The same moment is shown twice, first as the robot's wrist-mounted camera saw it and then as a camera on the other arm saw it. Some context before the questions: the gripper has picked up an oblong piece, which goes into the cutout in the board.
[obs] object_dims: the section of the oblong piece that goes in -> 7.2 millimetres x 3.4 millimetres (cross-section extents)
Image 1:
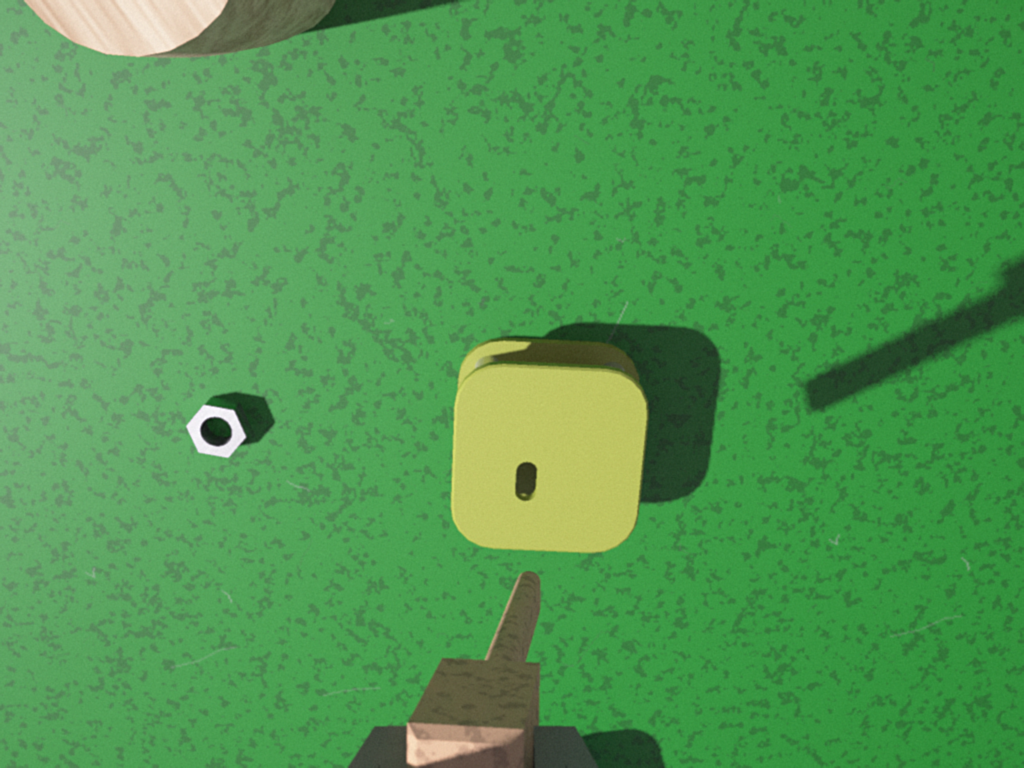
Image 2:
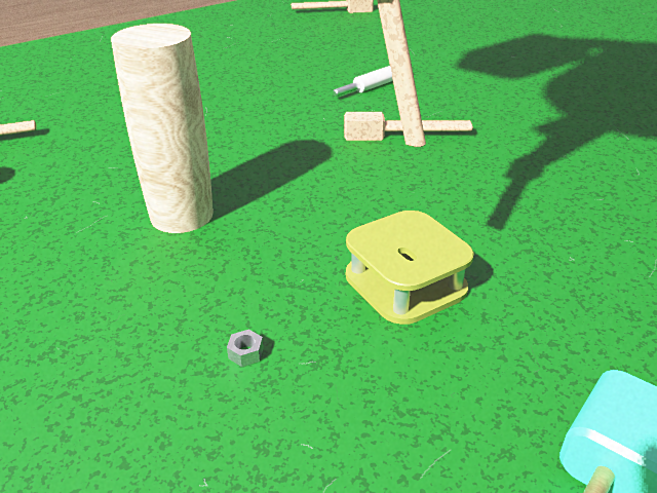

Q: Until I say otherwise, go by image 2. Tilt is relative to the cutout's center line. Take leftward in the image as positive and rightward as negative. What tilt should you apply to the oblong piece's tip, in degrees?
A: 15°
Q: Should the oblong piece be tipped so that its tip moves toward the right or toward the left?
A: Its tip should move toward the left.
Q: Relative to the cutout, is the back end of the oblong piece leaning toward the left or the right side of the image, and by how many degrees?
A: Toward the left side, 15 degrees
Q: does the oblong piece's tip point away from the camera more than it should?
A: no
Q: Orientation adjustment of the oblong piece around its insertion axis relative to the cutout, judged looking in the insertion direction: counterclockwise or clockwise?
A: clockwise
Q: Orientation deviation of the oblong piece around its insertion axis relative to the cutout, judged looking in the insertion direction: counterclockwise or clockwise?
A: counterclockwise
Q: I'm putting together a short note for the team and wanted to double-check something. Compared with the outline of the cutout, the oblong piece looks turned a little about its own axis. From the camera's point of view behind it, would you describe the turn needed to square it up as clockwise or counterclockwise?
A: Clockwise
